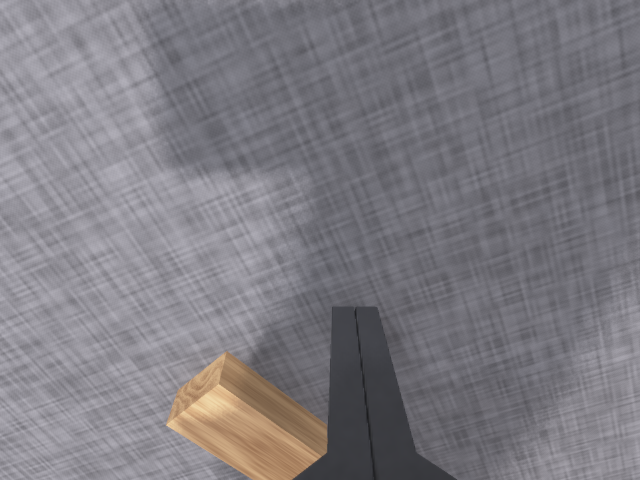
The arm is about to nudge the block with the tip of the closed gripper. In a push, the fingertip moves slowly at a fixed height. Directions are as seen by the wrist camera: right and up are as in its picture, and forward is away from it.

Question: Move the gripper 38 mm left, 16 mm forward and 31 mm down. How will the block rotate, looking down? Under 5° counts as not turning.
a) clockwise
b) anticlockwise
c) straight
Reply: b

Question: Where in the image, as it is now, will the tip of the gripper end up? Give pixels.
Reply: (216, 437)

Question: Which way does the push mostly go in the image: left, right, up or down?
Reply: left

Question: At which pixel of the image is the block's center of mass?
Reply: (251, 424)
